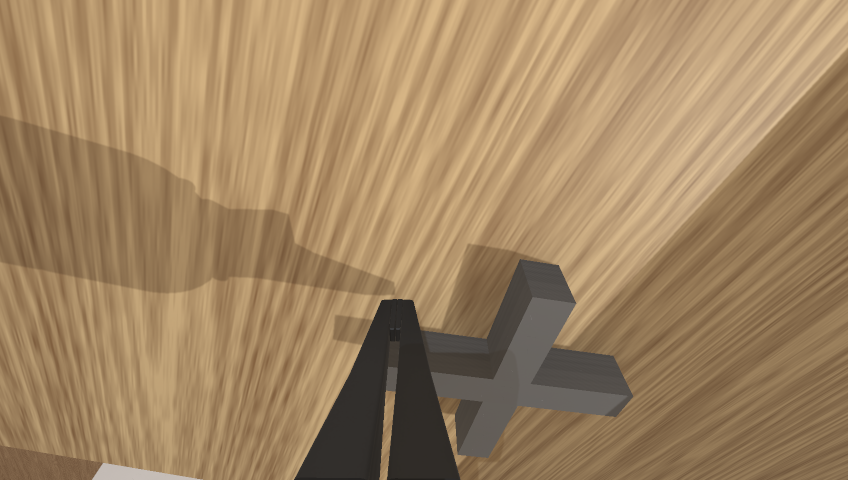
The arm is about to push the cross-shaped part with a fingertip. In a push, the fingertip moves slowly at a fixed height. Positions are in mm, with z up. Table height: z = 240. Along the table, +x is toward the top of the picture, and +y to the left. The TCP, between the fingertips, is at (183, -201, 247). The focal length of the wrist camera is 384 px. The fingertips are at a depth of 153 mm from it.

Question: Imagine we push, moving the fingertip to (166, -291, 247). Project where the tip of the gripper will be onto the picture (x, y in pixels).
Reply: (611, 334)

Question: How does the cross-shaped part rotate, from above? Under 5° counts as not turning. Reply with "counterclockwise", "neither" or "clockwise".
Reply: clockwise
